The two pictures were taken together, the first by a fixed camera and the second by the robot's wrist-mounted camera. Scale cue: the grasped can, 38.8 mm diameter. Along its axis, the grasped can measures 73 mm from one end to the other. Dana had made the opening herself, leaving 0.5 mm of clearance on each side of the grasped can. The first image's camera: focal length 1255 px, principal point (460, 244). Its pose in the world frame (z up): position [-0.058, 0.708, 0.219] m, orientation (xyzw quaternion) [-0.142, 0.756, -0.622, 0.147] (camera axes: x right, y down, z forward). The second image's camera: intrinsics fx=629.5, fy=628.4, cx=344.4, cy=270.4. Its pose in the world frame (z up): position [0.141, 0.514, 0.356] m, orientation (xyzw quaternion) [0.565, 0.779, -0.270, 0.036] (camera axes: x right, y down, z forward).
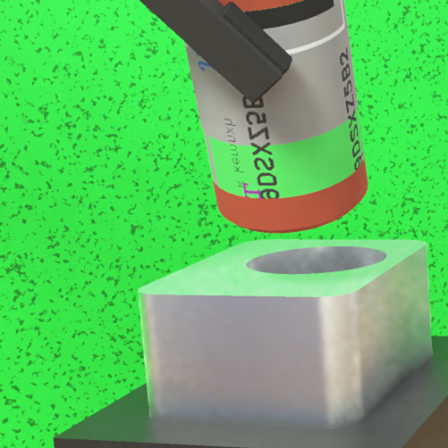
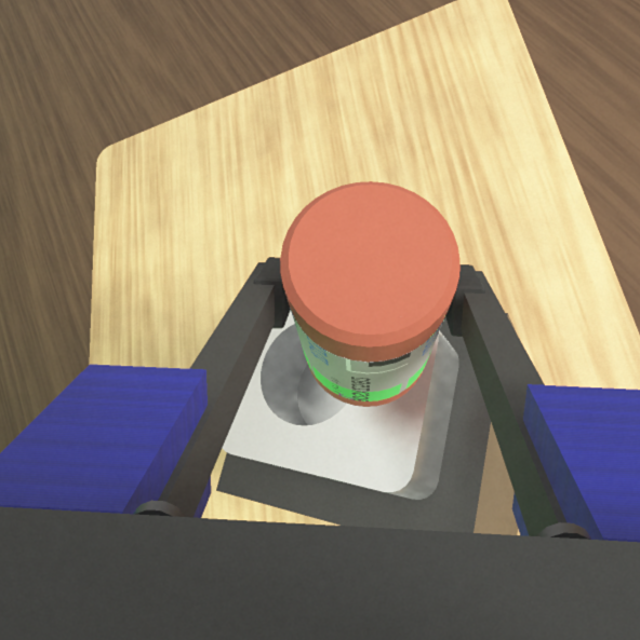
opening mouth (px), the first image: (317, 259)
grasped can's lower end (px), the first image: (294, 199)
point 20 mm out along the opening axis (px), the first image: (312, 189)
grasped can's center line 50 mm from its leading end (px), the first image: (263, 15)
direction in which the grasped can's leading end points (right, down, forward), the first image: [0.08, 0.86, 0.51]
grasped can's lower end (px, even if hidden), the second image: (366, 346)
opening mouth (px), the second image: (308, 370)
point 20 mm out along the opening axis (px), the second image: (284, 355)
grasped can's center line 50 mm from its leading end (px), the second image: (368, 292)
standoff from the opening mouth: 21.9 mm
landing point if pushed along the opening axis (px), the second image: (387, 364)
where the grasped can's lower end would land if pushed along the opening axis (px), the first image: (299, 282)
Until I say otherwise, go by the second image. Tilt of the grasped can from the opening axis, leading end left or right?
left
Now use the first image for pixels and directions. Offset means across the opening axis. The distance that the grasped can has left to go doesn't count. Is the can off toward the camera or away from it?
toward
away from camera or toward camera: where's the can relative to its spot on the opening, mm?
toward camera, 29.6 mm
